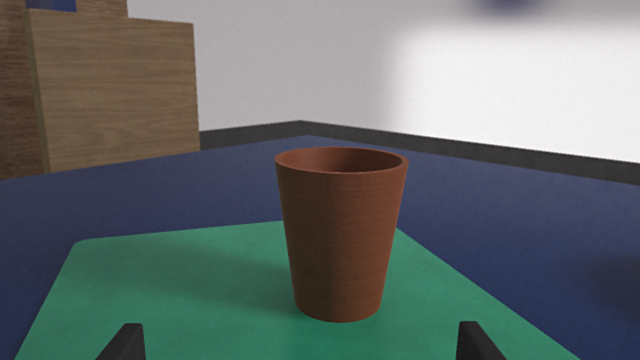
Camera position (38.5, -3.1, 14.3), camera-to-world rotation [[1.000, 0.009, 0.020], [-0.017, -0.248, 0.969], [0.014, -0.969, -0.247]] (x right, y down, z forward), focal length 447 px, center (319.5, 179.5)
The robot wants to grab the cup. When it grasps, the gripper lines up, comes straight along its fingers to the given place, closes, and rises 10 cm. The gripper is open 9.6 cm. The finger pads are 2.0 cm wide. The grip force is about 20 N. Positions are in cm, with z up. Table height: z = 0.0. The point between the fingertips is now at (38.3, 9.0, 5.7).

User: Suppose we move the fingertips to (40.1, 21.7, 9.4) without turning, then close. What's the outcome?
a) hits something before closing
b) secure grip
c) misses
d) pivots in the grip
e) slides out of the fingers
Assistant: b

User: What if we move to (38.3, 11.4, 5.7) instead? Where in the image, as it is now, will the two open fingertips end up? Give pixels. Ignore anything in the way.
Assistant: (169, 311) and (436, 310)

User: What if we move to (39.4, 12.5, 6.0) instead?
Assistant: (205, 290) and (456, 289)

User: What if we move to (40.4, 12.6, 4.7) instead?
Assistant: (235, 317) and (478, 315)
